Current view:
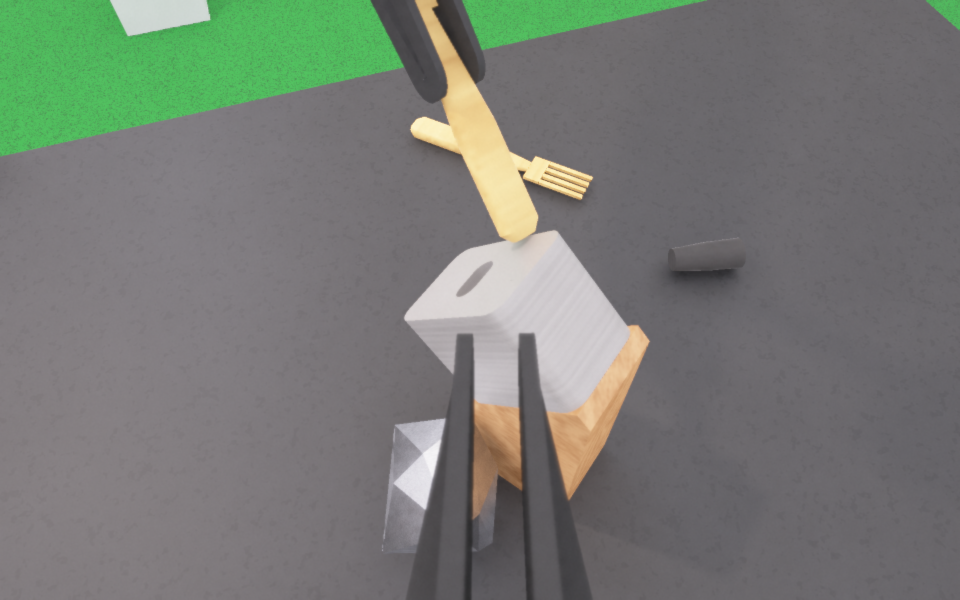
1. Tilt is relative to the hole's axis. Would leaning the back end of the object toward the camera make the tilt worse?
No
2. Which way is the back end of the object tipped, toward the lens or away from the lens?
Away from the lens
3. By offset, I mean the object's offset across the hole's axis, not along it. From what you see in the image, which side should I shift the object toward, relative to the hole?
The left
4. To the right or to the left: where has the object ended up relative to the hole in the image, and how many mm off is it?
To the right, 22.8 mm
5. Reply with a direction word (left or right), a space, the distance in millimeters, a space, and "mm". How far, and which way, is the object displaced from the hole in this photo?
right 22.8 mm
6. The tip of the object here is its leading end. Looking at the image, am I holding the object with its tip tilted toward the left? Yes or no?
Yes
